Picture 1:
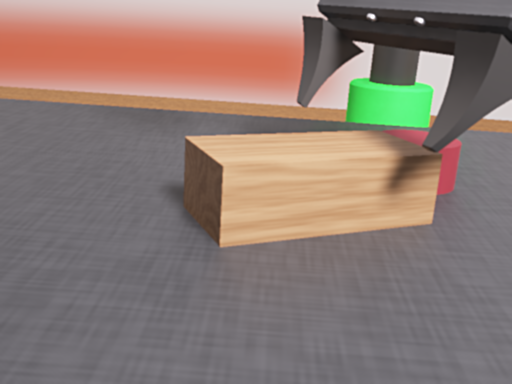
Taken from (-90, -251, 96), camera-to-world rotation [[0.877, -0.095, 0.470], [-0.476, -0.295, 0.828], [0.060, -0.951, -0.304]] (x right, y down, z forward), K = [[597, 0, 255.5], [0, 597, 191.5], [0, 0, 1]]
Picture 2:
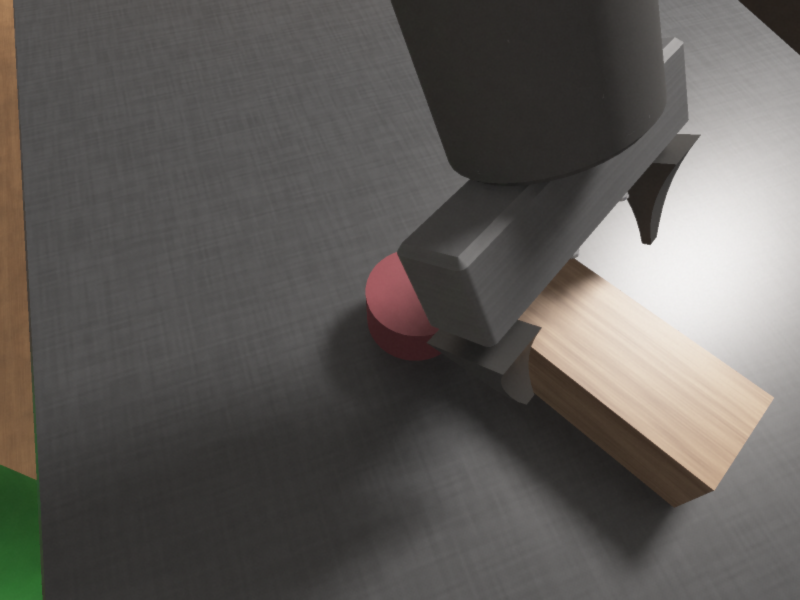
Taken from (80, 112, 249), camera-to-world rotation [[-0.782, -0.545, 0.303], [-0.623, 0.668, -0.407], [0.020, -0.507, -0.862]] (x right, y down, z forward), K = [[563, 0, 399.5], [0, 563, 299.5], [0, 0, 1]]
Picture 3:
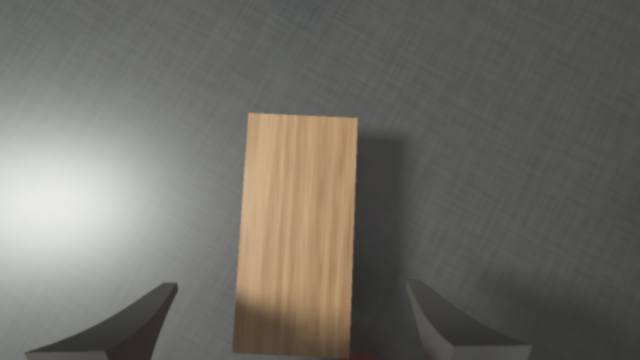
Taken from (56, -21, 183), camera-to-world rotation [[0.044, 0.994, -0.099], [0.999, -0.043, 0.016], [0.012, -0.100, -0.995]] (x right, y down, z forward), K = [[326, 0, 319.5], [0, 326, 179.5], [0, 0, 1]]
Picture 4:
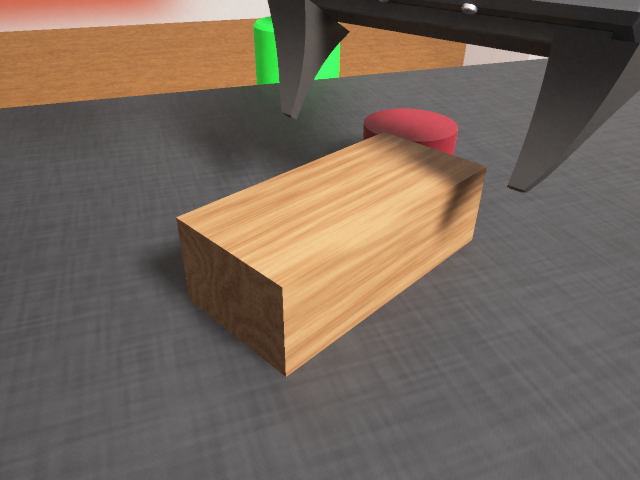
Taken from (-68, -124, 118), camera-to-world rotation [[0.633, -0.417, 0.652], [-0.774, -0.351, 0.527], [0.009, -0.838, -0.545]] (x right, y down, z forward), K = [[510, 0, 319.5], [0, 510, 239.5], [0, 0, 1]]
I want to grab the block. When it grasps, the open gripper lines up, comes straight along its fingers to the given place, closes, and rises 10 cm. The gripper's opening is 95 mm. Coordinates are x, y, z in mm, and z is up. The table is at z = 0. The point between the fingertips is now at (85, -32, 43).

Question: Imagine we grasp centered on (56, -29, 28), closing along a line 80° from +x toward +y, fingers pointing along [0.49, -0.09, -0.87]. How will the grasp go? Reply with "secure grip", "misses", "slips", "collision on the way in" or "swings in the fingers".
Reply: secure grip
